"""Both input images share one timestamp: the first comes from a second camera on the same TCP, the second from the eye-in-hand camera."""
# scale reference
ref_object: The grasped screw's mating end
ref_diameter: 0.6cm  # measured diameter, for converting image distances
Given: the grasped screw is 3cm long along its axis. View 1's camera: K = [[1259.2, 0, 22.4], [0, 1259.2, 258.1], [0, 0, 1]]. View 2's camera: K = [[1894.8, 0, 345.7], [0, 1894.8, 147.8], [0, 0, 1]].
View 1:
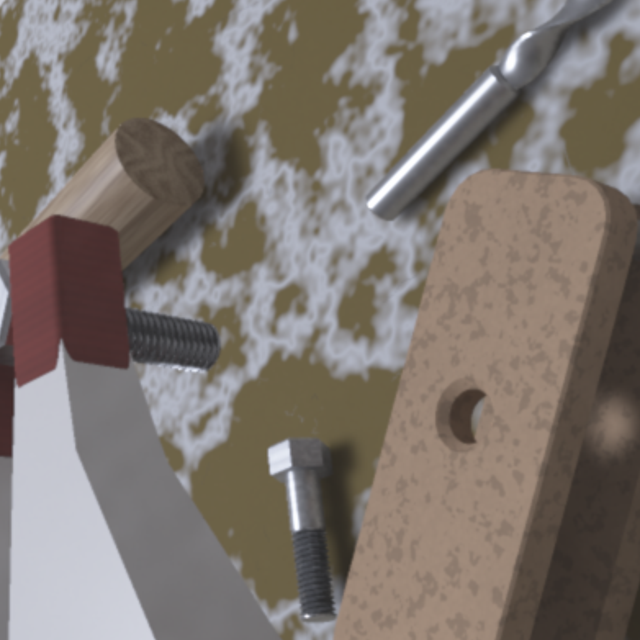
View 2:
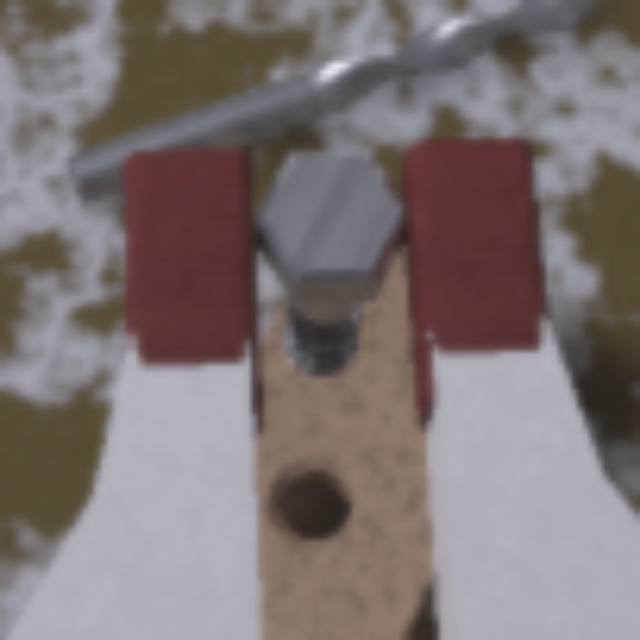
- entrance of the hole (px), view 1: (463, 414)
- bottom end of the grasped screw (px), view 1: (205, 347)
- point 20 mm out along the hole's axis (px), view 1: (349, 388)
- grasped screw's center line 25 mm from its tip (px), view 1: (23, 315)
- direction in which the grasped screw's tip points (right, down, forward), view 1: [0.84, 0.17, 0.52]
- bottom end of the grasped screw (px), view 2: (321, 344)
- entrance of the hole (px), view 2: (315, 502)
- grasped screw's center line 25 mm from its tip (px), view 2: (331, 238)
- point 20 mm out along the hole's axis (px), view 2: (307, 439)
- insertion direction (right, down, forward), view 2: [0.02, 0.46, 0.89]
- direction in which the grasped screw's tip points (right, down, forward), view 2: [-0.04, 0.39, 0.92]
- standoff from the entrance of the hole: 44 mm
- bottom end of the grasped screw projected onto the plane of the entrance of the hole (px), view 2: (337, 501)
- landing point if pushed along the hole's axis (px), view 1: (476, 410)
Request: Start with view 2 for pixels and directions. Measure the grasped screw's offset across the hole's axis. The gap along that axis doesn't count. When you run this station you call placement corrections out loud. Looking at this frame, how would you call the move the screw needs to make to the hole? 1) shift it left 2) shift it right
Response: 1
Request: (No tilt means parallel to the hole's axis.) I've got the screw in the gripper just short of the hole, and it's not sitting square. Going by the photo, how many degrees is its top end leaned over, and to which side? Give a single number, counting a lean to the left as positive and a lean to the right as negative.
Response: -3°
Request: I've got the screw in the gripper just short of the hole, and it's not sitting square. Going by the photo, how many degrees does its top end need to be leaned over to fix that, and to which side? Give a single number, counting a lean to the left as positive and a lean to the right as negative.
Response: 3°
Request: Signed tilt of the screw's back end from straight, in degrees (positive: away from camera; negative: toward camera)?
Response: -5°
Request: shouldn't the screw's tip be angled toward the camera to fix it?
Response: yes
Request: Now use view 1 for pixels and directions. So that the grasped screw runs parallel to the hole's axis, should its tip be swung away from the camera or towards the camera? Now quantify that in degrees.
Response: towards, 5°
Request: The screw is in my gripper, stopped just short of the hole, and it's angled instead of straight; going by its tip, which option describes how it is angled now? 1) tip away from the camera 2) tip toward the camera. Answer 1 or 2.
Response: 1
